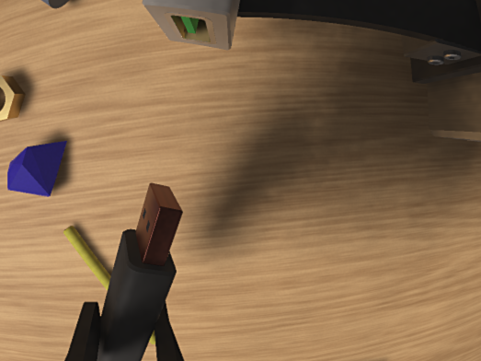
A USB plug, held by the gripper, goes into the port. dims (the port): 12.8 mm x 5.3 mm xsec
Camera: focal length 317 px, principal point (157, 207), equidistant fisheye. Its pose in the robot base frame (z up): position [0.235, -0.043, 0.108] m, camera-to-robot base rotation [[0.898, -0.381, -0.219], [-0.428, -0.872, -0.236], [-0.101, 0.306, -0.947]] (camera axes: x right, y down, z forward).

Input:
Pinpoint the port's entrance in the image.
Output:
(192, 29)
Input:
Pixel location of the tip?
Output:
(165, 195)
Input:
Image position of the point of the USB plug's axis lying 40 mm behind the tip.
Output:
(119, 340)
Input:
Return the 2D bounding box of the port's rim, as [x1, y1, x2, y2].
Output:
[169, 14, 211, 42]
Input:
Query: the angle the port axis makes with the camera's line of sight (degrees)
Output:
73 deg
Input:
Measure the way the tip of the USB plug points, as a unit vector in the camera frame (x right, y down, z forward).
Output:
[0.27, -0.89, -0.37]
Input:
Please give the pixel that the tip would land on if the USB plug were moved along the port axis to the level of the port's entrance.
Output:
(197, 39)
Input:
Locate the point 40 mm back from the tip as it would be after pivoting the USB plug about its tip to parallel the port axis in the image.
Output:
(131, 354)
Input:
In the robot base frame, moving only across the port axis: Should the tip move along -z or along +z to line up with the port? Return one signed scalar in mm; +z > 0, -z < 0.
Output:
5.7
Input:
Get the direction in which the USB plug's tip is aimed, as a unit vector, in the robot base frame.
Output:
[0.67, 0.74, 0.05]
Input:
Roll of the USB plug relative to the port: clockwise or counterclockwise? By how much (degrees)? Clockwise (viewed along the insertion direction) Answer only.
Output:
Clockwise, 25 deg
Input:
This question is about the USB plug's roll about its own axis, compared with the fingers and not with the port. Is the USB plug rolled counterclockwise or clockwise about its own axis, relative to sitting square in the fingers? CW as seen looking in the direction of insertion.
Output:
Clockwise
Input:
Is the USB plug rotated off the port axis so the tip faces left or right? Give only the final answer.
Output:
Right
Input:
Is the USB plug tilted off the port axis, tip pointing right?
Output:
Yes
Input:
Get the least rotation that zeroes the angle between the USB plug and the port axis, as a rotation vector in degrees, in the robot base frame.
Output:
[-4, 4, 6]
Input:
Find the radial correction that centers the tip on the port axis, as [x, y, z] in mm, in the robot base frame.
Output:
[-0.6, 0.8, 5.7]
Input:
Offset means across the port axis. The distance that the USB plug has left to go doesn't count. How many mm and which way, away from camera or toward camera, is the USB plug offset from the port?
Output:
5.7 mm away from the camera.
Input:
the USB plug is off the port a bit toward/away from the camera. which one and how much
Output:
away, 5.7 mm
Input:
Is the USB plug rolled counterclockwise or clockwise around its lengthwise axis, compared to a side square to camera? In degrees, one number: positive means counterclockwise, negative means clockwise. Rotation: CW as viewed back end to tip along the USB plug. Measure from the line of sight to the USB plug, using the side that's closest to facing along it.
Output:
-17
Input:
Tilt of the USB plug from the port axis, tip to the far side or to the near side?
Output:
Near side
